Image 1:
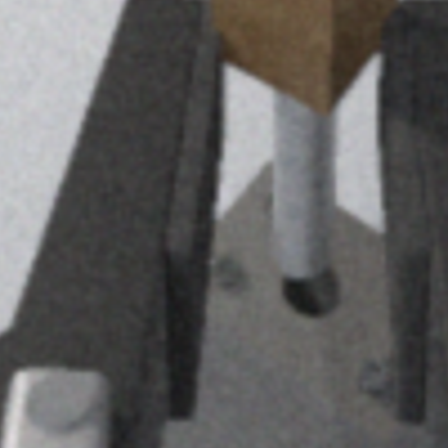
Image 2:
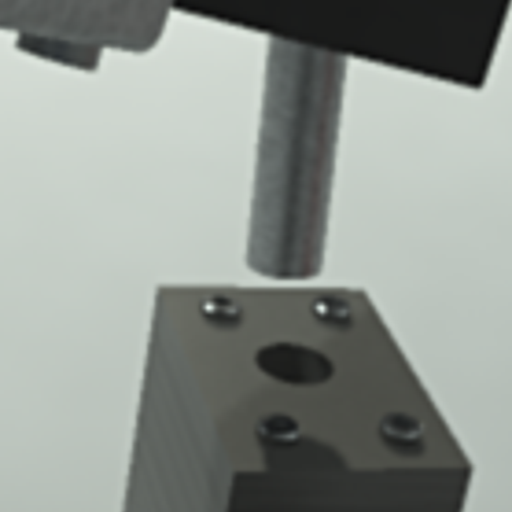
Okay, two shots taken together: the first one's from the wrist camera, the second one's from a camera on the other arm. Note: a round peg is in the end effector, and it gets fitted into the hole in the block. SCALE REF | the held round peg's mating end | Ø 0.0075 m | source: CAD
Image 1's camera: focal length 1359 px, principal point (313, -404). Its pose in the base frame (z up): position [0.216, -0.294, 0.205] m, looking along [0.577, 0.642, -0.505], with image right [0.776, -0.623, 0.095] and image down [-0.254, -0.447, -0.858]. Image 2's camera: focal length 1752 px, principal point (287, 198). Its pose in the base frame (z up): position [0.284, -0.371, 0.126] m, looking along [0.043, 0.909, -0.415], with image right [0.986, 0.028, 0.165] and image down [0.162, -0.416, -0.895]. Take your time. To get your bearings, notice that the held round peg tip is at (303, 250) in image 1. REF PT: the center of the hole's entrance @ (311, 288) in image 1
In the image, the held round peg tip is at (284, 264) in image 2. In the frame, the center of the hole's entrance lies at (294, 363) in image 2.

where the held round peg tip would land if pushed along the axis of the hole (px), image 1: (296, 302)
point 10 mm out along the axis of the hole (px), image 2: (311, 275)
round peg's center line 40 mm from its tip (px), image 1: (307, 24)
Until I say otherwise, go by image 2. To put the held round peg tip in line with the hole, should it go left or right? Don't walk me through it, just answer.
right
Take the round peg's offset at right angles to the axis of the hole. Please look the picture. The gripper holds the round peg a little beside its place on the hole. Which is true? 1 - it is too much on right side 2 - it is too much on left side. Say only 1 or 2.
2
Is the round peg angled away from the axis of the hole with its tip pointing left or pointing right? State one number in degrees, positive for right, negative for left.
3.9
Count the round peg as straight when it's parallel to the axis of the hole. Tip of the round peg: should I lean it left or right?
Left.
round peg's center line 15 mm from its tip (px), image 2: (300, 117)
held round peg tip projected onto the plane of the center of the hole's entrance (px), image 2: (265, 361)
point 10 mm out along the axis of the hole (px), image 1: (319, 240)
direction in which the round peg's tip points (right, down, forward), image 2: [-0.10, 0.92, 0.37]
